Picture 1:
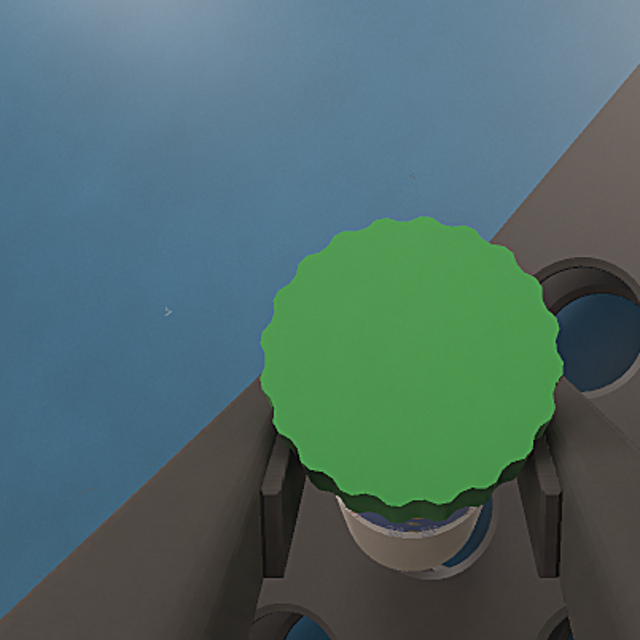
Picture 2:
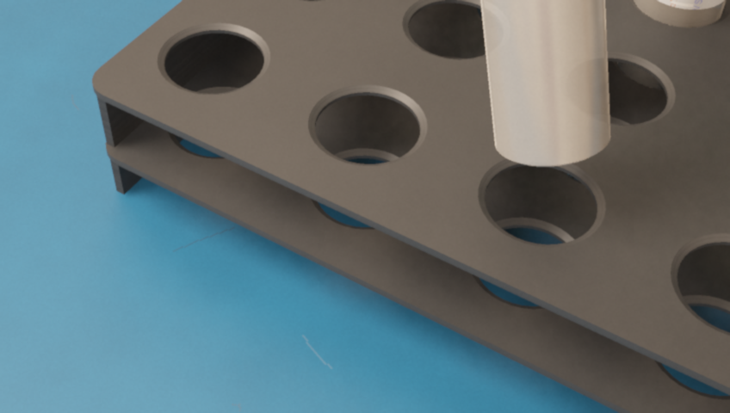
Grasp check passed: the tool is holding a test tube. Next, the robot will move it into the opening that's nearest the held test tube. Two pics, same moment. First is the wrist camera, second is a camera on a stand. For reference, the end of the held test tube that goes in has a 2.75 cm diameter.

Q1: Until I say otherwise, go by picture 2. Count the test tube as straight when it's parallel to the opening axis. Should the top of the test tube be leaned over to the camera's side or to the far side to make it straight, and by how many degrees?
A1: To the camera's side, 15 degrees.

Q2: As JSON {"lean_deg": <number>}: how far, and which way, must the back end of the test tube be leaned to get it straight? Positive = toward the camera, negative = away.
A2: {"lean_deg": 15}

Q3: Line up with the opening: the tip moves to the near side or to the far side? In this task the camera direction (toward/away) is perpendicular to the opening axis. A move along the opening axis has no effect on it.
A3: near side

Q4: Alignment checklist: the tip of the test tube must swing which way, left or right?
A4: left

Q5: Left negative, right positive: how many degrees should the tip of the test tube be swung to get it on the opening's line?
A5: -15°
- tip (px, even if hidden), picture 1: (411, 502)
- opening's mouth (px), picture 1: (429, 503)
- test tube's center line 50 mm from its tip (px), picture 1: (411, 450)
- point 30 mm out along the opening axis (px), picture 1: (378, 495)
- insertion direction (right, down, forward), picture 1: [0.34, 0.27, 0.90]
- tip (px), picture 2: (552, 142)
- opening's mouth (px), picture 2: (541, 198)
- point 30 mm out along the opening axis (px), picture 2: (561, 110)
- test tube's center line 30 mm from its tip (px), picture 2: (544, 25)
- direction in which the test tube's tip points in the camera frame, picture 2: [0.15, 0.86, 0.48]
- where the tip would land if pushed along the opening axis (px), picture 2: (541, 192)
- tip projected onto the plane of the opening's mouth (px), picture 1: (438, 506)
